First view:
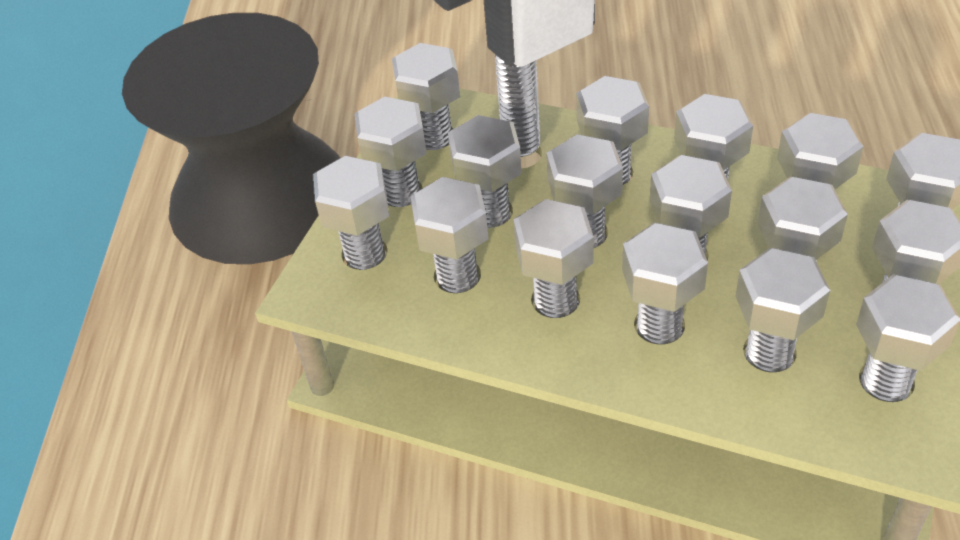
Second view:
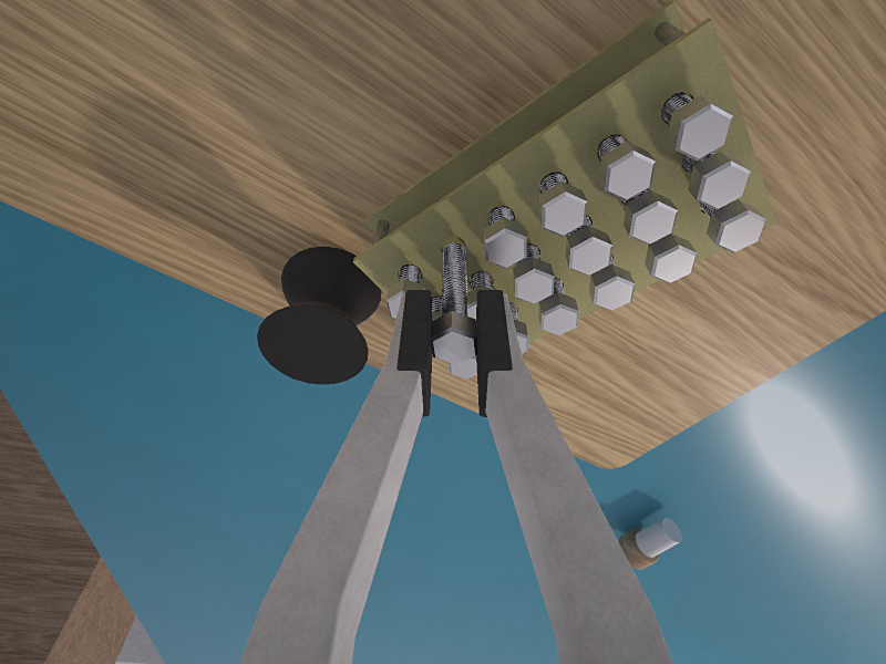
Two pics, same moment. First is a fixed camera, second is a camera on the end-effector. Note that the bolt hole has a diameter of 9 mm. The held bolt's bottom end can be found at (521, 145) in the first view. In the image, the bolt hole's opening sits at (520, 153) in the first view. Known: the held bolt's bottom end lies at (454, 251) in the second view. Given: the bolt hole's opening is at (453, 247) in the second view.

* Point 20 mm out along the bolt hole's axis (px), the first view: (515, 77)
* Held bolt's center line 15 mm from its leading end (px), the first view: (517, 87)
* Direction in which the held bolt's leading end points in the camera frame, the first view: [0.08, 0.66, 0.74]
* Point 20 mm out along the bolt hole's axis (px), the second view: (453, 281)
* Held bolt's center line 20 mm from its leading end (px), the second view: (454, 286)
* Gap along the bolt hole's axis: 3 mm
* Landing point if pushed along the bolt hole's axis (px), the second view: (454, 247)
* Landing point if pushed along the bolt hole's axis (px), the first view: (521, 154)

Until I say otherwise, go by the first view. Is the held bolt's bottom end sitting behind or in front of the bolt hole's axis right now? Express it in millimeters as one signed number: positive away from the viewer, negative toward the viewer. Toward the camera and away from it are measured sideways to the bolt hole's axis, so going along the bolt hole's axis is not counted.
0

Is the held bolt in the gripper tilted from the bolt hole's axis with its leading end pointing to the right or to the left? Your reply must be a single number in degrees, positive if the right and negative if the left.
0

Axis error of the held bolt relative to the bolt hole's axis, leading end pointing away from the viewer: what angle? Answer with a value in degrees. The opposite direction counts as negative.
0

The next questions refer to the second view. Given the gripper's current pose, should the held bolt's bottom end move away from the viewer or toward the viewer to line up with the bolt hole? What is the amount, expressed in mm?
0 mm

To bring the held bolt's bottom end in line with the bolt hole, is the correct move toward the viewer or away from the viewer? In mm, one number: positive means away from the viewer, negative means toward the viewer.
0
